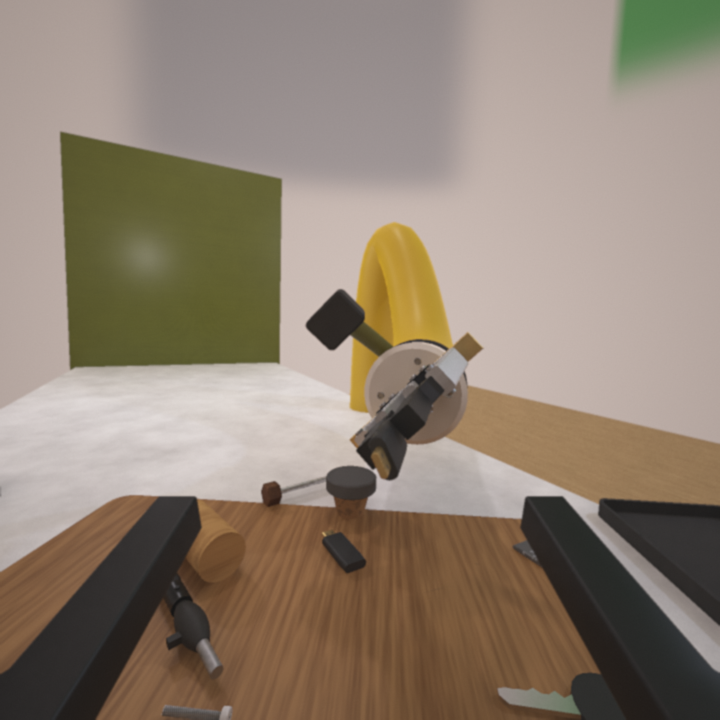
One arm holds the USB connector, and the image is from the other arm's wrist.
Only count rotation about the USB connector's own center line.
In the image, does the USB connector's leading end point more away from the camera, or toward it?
Toward
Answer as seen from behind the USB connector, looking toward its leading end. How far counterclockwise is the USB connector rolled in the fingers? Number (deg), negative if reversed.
+19
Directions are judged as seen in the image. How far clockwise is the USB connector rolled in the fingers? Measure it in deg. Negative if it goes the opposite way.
+19
